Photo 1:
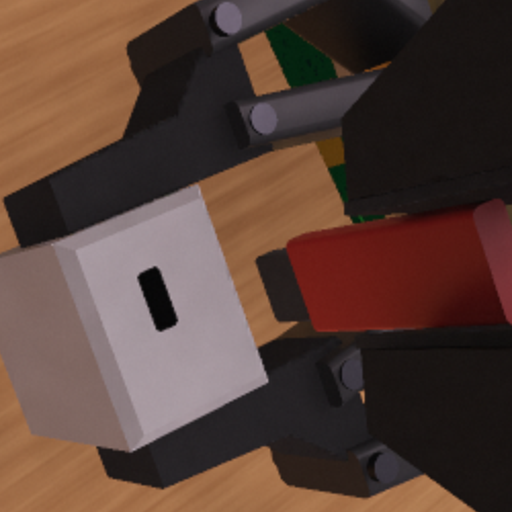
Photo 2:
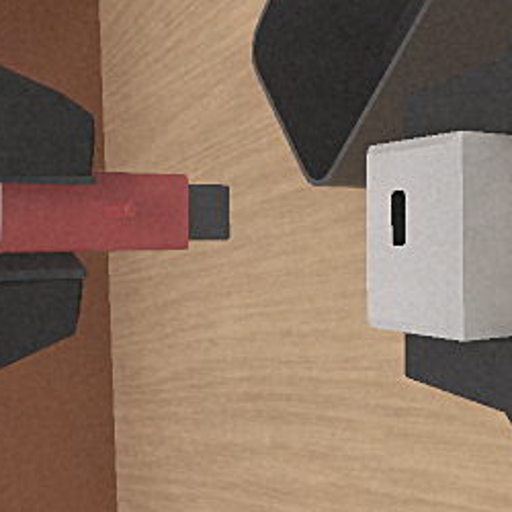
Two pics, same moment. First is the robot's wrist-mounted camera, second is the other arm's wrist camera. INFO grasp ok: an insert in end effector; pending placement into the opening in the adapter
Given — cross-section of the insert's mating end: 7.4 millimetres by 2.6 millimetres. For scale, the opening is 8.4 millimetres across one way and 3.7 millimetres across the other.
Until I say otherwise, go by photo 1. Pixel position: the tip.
(274, 286)

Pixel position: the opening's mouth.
(157, 299)

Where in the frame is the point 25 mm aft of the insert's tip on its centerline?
(478, 264)

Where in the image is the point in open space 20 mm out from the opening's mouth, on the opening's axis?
(253, 288)

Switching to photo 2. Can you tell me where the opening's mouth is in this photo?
(398, 218)

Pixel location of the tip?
(226, 212)

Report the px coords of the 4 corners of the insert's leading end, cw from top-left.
(221, 185), (229, 184), (230, 240), (222, 240)

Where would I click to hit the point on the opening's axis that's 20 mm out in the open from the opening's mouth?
(278, 217)

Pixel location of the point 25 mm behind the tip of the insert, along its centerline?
(23, 211)

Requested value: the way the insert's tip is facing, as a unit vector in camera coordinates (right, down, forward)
[0.80, 0.00, 0.60]

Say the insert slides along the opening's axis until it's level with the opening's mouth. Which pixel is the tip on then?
(389, 214)

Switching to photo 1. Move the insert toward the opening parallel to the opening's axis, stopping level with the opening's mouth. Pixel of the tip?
(142, 301)

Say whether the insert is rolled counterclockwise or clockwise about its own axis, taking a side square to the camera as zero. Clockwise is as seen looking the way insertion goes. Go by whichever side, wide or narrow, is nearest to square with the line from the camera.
counterclockwise

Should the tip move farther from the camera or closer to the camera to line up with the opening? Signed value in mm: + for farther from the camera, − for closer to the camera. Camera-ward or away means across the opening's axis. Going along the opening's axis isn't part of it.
2.4

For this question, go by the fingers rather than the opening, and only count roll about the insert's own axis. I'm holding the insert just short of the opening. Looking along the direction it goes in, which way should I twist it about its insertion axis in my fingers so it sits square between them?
Clockwise

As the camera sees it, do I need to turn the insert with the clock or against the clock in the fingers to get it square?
with

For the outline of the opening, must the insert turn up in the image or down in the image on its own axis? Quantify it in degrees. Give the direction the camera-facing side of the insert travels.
0.0°
